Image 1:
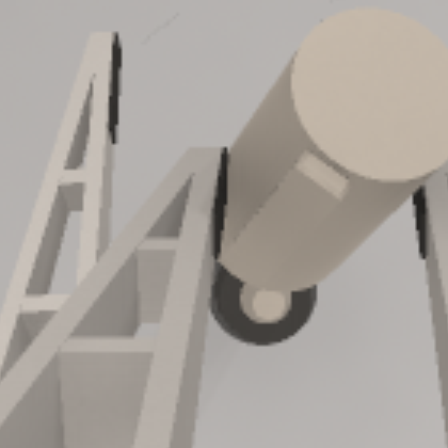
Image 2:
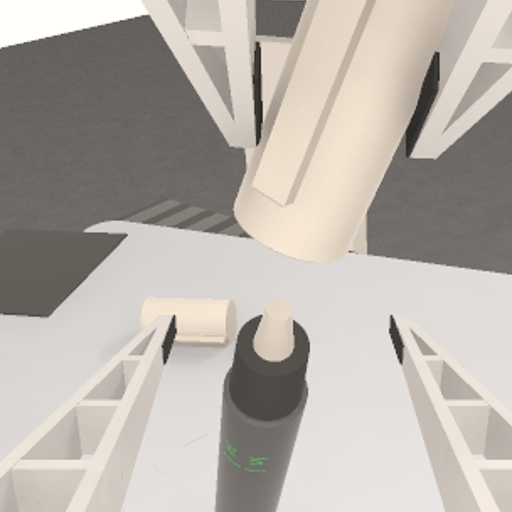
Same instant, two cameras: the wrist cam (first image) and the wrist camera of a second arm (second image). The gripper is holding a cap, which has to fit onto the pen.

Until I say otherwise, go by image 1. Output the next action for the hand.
Tilt the cap's back end 14° left and 20° down in the image, pivoting on its leading end. Shift the cap 0.001 m left and 0.011 m down in the image. Then slide it straight on.
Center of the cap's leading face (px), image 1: [276, 218]
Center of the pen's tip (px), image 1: [268, 304]
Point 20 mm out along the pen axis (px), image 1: [275, 317]
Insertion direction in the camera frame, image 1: [-0.07, -0.01, 1.00]
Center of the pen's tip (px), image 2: [279, 309]
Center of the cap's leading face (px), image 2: [291, 228]
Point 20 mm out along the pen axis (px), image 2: [294, 222]
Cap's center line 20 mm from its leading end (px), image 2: [341, 107]
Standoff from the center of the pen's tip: 0.007 m
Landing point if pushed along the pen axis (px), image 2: [286, 255]
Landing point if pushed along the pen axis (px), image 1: [274, 217]
